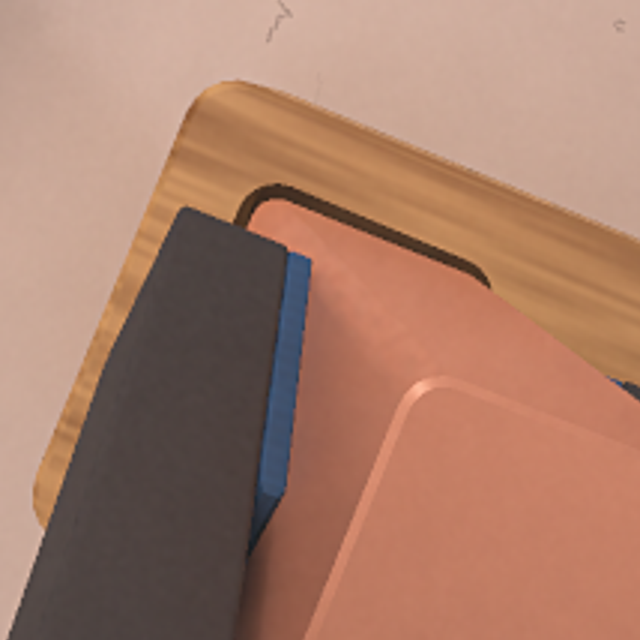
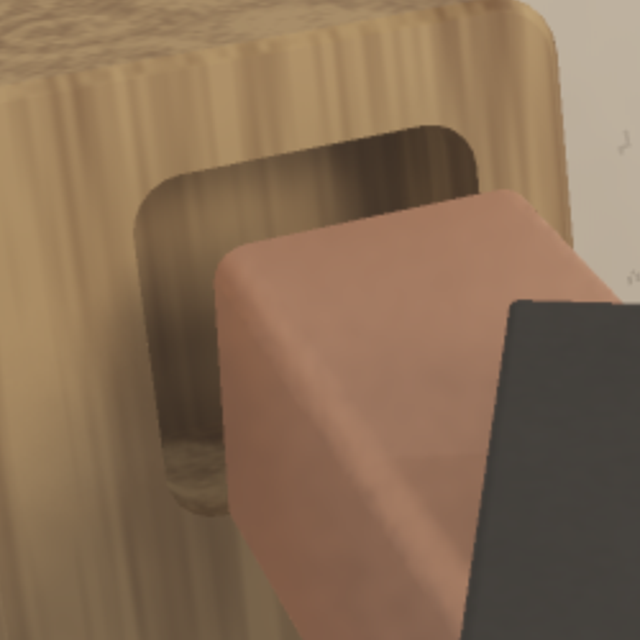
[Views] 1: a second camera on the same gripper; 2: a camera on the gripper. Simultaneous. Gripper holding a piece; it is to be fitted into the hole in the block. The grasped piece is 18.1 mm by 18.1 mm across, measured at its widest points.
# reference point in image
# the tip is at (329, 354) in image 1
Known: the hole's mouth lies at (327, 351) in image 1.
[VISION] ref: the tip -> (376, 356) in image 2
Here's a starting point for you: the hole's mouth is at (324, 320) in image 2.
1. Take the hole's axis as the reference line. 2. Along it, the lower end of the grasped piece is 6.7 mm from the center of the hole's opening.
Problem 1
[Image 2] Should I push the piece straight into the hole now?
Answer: No. Tilt the piece's tail end 12° up in the image, pivoting on its tip. Then push it straight in.
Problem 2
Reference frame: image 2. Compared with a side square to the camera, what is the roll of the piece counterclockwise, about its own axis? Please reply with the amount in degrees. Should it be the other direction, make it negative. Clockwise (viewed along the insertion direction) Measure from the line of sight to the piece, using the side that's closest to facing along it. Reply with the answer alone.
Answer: -29
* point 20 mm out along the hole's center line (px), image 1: (311, 387)
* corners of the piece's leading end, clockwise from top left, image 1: (261, 190), (490, 282), (395, 517), (163, 429)
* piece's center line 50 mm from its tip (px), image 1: (480, 574)
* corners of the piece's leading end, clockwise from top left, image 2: (209, 248), (525, 180), (525, 453), (228, 532)
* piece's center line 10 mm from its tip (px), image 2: (447, 451)
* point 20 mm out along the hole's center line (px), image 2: (457, 436)
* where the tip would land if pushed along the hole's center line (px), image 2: (335, 321)
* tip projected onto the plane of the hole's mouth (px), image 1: (333, 344)
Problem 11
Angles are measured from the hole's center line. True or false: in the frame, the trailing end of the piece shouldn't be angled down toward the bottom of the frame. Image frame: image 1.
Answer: True
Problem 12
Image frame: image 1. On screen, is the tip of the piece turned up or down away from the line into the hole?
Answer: up
